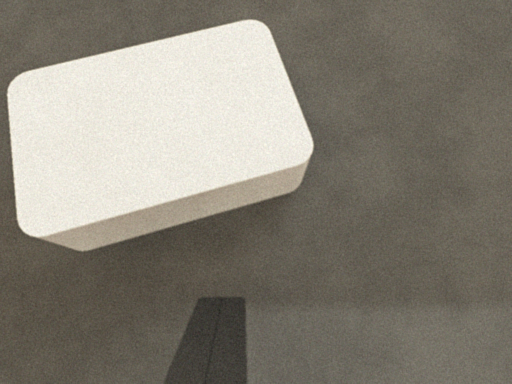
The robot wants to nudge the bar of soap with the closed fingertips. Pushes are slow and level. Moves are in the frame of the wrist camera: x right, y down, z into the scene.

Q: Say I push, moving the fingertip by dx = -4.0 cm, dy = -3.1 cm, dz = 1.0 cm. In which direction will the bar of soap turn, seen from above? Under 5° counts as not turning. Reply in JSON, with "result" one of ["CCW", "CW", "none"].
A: {"result": "CW"}
